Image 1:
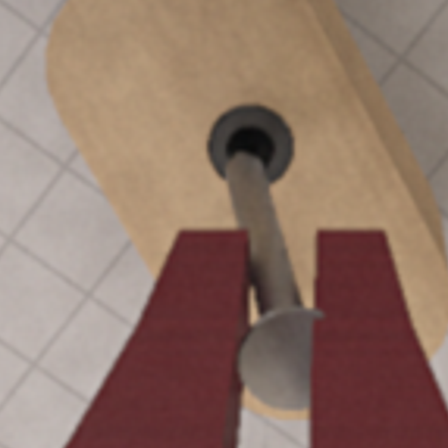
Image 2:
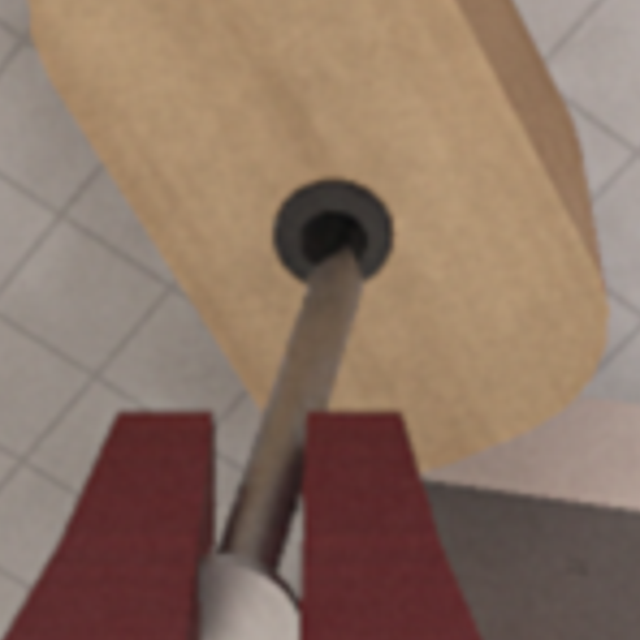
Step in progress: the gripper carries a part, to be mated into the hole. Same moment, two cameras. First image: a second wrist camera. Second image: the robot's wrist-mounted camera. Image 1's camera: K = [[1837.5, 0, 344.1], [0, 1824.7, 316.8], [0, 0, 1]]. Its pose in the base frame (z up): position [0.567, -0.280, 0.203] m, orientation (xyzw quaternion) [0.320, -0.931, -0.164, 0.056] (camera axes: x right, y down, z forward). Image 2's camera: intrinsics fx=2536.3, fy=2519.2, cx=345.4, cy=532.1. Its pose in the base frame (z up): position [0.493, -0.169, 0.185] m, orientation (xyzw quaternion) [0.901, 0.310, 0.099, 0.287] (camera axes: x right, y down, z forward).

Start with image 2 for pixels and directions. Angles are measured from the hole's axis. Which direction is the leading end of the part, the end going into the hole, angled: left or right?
right
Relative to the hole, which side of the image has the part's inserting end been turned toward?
Right
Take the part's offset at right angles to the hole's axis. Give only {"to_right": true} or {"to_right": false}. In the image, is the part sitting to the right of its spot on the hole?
{"to_right": true}
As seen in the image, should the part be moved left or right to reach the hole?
Left
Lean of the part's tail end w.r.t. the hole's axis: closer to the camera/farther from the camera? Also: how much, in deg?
Closer, 4°
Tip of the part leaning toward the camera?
No
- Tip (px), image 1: (239, 154)
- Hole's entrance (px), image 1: (250, 149)
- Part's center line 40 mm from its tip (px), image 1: (282, 316)
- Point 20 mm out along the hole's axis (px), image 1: (239, 206)
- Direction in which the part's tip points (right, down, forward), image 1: [-0.14, -0.40, 0.91]
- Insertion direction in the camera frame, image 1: [0.00, -0.34, 0.94]
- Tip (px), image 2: (347, 250)
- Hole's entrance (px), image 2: (333, 240)
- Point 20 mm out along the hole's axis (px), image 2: (332, 390)
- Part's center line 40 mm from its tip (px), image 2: (252, 546)
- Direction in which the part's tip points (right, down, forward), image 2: [0.14, -0.52, 0.84]
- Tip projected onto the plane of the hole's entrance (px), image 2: (347, 239)
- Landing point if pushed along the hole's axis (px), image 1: (240, 150)
